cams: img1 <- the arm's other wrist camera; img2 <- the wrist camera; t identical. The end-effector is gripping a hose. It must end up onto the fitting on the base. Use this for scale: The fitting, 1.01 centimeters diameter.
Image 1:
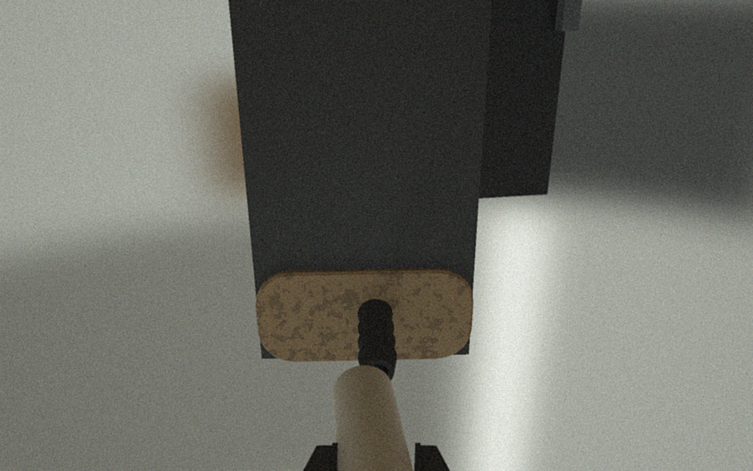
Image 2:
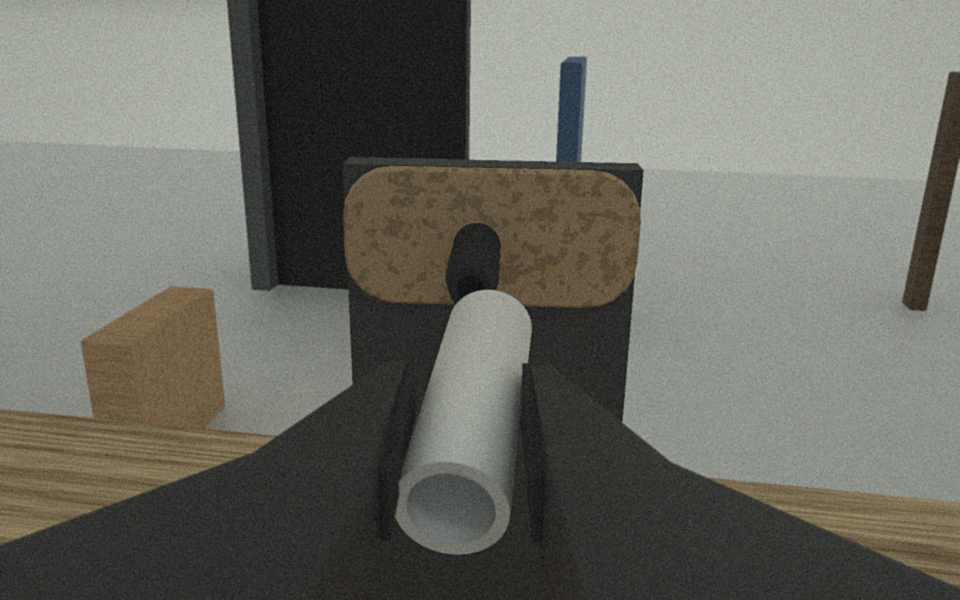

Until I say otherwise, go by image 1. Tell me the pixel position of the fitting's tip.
[378, 372]

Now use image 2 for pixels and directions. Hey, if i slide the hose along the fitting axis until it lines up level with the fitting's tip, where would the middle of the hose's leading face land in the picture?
[491, 304]

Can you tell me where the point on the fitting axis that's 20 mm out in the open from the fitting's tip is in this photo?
[464, 330]

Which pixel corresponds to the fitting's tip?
[470, 288]

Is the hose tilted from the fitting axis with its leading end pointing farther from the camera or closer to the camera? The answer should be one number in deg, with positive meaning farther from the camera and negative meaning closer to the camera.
-7

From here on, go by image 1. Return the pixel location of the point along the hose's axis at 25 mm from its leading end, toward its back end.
[373, 460]

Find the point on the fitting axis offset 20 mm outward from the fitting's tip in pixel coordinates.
[381, 428]

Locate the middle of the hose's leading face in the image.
[362, 391]

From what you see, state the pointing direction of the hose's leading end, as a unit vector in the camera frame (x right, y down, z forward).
[-0.10, -0.28, 0.95]

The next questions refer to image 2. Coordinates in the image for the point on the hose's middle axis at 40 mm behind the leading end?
[456, 482]

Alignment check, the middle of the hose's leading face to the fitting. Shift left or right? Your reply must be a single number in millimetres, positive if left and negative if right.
4.1

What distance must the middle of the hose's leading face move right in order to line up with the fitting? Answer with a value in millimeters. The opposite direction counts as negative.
-4.1

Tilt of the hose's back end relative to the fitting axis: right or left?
left

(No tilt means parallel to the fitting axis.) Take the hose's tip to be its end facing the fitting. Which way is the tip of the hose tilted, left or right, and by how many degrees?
Right, 4 degrees

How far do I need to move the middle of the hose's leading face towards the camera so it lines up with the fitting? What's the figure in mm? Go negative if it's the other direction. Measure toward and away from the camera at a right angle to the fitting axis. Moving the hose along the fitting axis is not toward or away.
2.4

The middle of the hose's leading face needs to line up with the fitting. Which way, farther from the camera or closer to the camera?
closer

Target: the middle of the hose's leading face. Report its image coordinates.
[490, 326]

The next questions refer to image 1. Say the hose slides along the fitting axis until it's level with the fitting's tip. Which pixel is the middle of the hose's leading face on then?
[362, 363]

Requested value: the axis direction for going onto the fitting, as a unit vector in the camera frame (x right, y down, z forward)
[-0.03, -0.40, 0.92]
